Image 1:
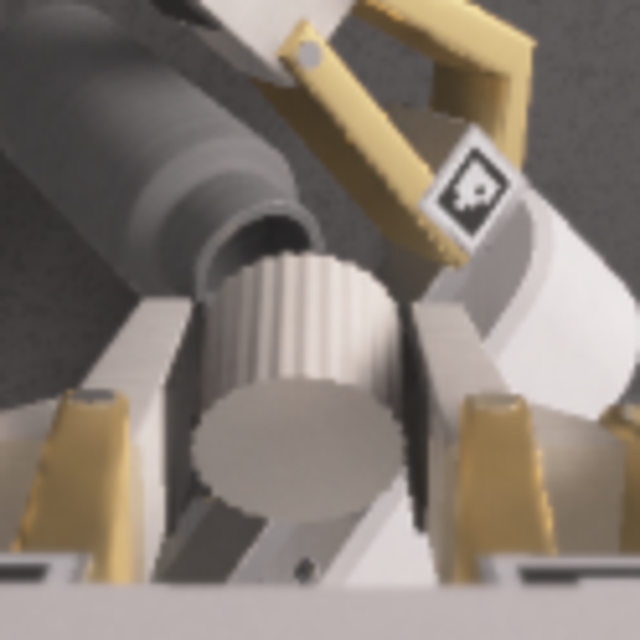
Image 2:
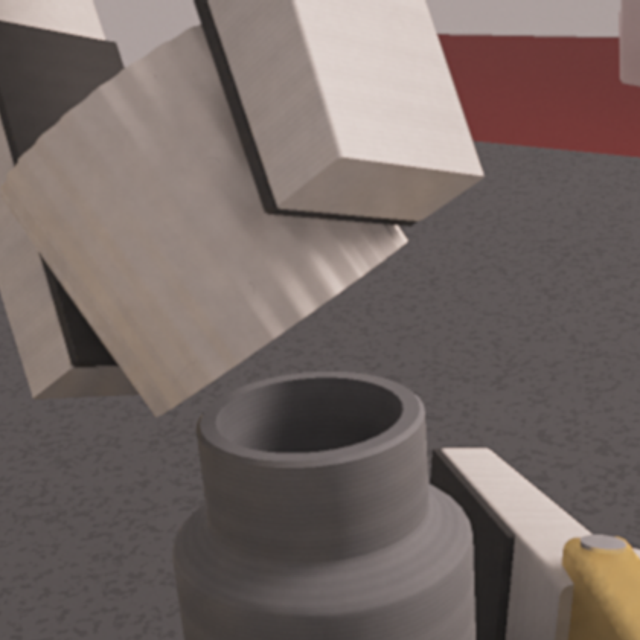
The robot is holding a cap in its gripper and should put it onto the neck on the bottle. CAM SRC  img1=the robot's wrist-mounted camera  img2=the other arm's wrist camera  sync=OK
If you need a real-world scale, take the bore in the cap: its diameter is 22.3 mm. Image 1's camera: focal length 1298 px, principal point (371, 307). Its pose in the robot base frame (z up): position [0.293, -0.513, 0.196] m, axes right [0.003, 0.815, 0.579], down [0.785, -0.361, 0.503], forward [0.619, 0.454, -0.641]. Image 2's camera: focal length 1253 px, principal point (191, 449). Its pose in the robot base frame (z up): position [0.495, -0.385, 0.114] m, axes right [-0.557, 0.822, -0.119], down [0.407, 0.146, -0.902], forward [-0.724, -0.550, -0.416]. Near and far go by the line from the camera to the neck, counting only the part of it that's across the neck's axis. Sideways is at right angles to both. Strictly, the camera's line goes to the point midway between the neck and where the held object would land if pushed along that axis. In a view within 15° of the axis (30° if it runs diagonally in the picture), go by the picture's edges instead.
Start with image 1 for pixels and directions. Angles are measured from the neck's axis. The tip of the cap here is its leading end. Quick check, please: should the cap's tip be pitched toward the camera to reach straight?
Yes
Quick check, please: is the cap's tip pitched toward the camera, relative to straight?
No
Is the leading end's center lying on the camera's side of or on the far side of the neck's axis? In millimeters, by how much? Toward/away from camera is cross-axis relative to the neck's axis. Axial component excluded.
Far side, 3.9 mm
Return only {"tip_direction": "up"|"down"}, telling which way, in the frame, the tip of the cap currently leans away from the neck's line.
{"tip_direction": "up"}
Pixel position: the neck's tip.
(259, 270)
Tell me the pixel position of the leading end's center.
(302, 329)
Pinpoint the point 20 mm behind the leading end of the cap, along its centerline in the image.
(299, 433)
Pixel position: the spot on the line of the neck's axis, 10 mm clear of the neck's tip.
(298, 305)
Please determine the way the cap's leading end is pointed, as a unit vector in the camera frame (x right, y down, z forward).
[-0.02, -0.64, 0.76]
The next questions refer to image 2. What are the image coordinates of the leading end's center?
(279, 329)
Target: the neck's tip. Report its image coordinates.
(308, 413)
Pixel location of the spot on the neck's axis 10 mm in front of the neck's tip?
(299, 312)
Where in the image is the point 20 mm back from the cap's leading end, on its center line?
(148, 141)
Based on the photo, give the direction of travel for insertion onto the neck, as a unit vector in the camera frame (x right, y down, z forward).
[0.12, 0.90, 0.42]
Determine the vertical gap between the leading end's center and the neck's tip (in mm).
9.9 mm
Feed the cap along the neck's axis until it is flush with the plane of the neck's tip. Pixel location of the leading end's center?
(289, 432)
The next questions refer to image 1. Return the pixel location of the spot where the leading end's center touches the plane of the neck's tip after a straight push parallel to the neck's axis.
(264, 293)
